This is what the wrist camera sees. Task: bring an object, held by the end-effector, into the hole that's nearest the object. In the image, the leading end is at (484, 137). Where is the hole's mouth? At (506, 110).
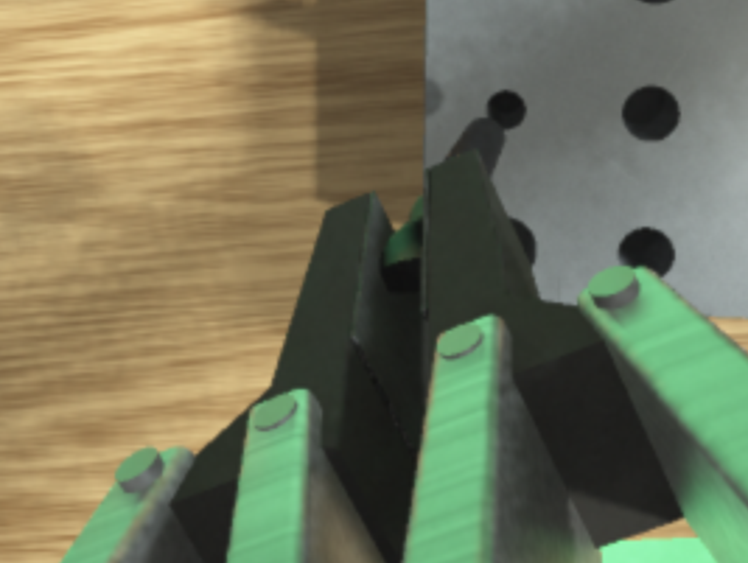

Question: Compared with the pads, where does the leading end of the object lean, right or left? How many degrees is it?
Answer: 2° right

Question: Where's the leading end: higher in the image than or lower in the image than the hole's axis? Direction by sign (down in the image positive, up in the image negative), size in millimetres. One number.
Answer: 2

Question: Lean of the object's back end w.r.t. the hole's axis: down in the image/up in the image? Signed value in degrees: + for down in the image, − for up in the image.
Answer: -1
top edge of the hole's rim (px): (506, 90)
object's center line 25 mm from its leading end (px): (474, 156)
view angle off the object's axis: 10°
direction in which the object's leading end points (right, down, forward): [0.16, -0.07, 0.99]
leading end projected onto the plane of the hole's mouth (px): (487, 118)
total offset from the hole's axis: 5 mm
